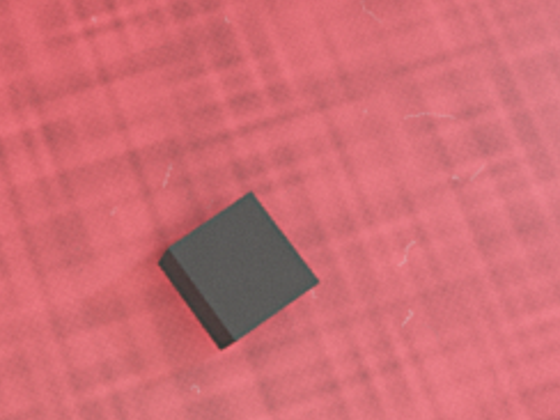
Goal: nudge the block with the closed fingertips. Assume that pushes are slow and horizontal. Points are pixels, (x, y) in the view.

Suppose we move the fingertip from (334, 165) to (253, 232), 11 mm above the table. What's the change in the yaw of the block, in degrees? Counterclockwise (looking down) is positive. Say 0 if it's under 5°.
24
